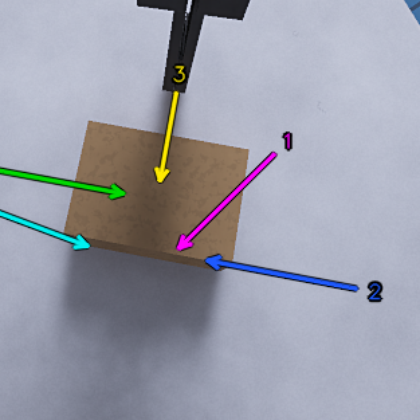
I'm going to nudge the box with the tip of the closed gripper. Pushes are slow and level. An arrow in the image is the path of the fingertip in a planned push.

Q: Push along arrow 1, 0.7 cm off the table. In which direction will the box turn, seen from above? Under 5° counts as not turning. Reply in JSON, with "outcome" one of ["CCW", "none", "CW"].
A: {"outcome": "CW"}
